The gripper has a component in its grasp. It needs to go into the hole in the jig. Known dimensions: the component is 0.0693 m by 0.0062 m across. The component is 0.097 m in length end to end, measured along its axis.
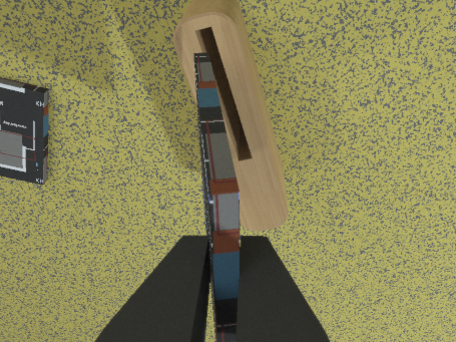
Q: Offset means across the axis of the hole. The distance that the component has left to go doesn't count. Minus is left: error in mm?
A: -7 mm
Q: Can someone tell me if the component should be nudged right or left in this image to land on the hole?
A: It should be nudged right.
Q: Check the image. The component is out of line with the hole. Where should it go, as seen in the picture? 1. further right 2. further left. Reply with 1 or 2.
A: 1
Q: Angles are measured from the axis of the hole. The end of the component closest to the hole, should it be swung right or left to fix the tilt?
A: It should be swung right.
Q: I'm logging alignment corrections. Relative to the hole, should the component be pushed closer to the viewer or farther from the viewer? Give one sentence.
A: It should be pushed closer to the viewer.
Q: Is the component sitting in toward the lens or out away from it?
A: out
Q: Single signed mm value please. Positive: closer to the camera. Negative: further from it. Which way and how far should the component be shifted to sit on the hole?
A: 8
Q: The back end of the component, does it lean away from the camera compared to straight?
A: No
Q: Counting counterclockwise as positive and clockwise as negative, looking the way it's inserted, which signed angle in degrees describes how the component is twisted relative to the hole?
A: -15°
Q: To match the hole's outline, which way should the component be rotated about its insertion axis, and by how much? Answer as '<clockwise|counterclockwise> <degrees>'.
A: counterclockwise 15
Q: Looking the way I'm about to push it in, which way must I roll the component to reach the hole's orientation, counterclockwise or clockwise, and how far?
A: Counterclockwise, 15°.
